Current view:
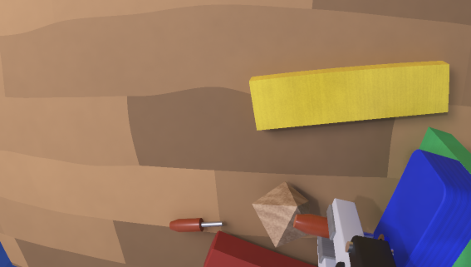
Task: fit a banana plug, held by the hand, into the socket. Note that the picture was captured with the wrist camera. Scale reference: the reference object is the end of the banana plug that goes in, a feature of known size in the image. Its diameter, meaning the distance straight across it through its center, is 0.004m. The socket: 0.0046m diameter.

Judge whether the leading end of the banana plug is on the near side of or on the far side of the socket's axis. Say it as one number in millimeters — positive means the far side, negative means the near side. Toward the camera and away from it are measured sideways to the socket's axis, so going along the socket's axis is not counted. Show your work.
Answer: Tip at (373, 237), socket at (380, 242)
Gap along the axis ≈ 4.3 mm
Pushed straight in, it lands at (380, 238)
Its miss has a component of 1.1 px to the far side
Scale that way ≈ 0.72 px/mm
Offset = 1.1 / 0.72 = 1.5 mm
Final answer: 1.5
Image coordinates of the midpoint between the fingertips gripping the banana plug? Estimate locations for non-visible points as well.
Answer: (335, 222)
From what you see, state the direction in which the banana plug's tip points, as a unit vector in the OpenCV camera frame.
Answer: [0.96, 0.26, 0.10]
